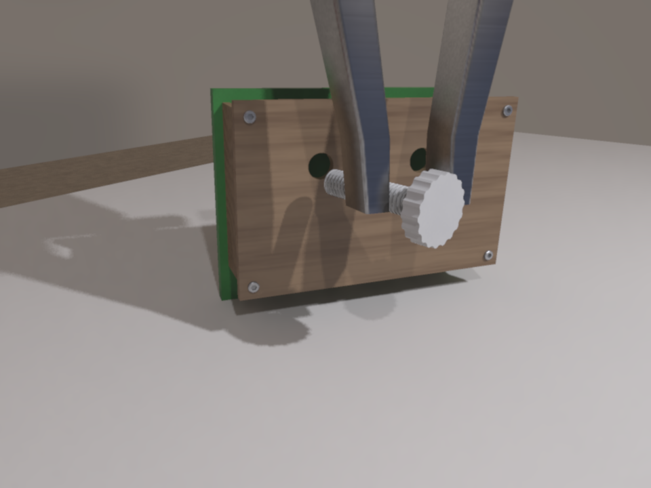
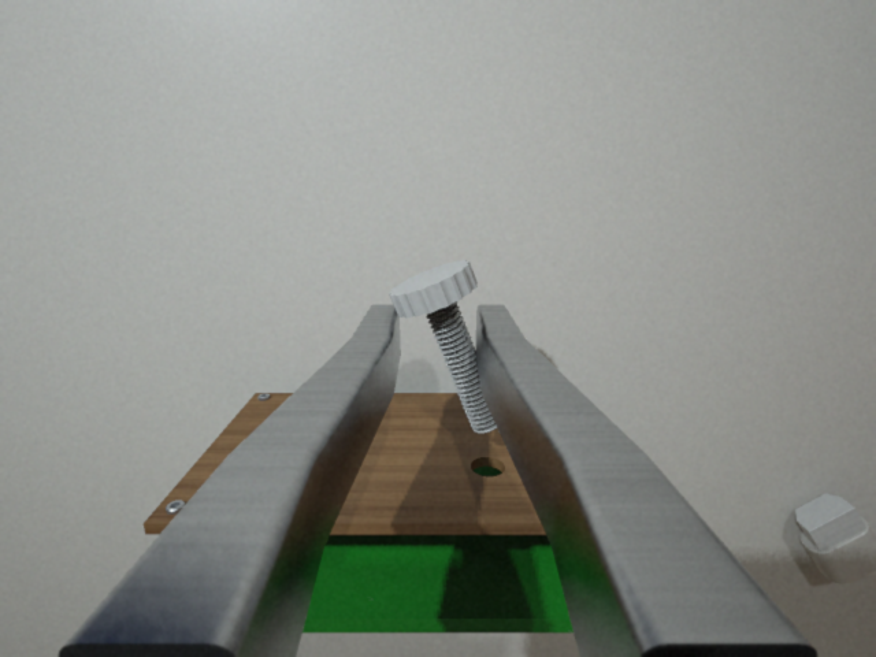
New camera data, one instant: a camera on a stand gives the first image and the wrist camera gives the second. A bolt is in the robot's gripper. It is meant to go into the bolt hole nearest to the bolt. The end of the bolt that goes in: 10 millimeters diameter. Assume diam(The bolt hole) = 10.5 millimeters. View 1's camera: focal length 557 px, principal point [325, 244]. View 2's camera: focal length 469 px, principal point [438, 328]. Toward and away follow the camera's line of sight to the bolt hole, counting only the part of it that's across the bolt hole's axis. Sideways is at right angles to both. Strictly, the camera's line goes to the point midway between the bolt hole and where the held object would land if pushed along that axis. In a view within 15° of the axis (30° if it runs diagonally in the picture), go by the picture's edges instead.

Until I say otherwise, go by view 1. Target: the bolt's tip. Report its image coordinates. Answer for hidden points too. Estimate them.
[333, 182]
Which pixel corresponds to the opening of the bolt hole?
[320, 166]
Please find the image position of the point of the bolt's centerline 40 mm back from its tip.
[419, 205]
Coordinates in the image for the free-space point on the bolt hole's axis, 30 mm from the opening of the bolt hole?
[352, 184]
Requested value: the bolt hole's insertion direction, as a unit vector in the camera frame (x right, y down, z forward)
[-0.37, -0.32, 0.87]
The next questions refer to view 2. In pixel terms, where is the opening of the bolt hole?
[487, 466]
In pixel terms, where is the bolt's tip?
[487, 424]
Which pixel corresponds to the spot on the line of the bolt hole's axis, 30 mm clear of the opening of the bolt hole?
[491, 376]
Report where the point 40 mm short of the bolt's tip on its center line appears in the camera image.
[440, 306]
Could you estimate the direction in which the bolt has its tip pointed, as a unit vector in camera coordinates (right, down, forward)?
[0.36, 0.89, 0.28]
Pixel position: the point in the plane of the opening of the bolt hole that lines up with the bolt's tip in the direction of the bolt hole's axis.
[486, 460]
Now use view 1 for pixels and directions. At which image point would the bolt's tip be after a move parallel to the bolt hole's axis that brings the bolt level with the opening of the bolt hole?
[320, 174]
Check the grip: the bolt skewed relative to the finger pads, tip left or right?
left
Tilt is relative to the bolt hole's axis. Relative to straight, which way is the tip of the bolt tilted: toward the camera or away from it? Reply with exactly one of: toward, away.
toward
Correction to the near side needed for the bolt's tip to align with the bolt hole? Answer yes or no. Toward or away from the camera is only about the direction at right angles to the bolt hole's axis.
yes
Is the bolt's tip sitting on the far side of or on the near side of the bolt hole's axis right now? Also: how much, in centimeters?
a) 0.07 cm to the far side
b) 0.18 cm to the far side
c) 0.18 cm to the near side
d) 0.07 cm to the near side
b
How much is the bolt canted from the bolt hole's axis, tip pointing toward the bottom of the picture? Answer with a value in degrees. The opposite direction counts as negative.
11.0
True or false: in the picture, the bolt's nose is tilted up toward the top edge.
False
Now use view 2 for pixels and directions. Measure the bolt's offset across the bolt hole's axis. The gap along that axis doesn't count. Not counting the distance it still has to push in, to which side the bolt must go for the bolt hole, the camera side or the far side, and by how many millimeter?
To the camera side, 3.3 mm.
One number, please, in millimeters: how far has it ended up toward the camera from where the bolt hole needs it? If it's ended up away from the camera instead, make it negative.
-3.3 mm
